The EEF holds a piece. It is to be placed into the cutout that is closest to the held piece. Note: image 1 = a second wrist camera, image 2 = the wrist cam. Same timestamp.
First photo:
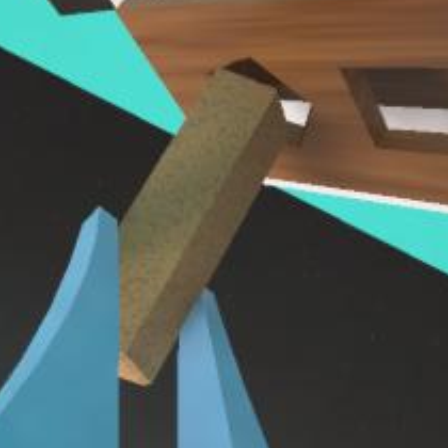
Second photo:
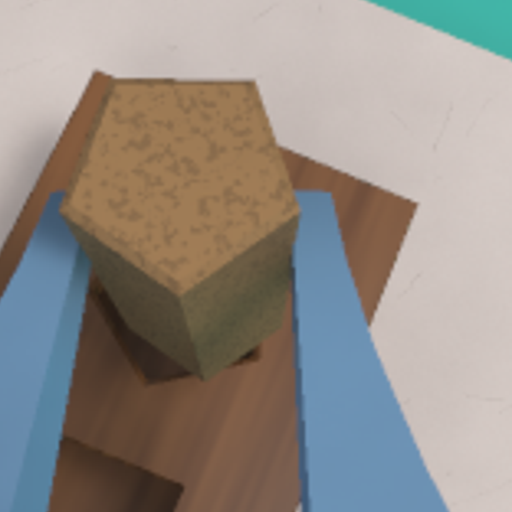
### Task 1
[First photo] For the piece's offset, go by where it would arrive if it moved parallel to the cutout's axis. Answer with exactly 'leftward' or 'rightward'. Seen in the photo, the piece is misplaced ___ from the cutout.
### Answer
leftward
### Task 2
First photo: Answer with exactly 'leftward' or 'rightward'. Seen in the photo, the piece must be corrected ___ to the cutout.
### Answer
rightward
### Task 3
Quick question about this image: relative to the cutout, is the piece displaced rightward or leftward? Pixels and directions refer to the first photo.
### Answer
It's displaced leftward.
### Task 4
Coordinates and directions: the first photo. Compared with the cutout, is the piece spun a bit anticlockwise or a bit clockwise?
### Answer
anticlockwise
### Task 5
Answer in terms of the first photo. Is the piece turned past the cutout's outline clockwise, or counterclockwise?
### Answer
counterclockwise
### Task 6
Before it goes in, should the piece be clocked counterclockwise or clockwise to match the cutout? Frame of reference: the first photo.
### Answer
clockwise
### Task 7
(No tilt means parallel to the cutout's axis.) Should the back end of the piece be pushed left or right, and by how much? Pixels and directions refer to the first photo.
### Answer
Left, 4.1°
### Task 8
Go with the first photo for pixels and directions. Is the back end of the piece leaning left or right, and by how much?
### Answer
Right, 4.1°
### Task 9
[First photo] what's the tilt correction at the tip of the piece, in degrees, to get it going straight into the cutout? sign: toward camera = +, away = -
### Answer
+1.9°
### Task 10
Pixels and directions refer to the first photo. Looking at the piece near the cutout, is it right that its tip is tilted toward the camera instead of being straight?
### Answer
No
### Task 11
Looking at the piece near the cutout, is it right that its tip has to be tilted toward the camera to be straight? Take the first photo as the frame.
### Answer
Yes
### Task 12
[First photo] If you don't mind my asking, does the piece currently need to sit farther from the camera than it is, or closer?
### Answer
farther
